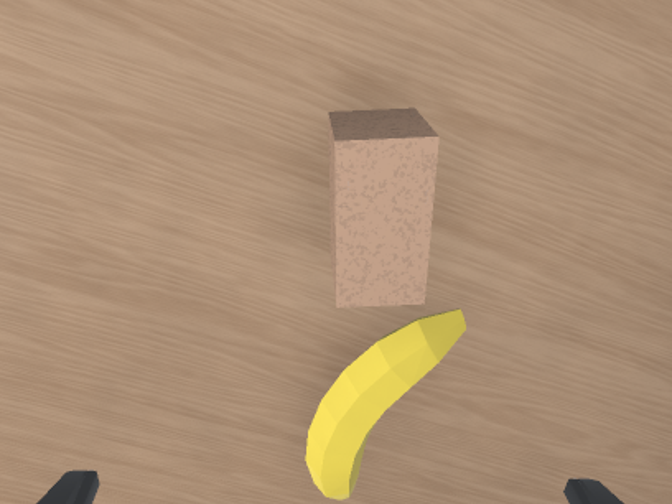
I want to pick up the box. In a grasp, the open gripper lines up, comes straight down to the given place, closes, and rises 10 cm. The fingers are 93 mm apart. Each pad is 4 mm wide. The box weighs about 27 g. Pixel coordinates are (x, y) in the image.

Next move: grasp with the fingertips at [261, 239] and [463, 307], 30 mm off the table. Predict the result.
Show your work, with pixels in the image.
Way in: clear.
The fingers overlap it by 16 mm from their tips.
Width at the pads: 37 mm
Once gripped, the pads press on it about 20° from head-on.
Weight: about 27 g
Center of mass: [376, 207], 29 mm horizontally from the middle of where it's gripped
The pads can hold that.
Answer: It's held firmly, and lifts cleanly.
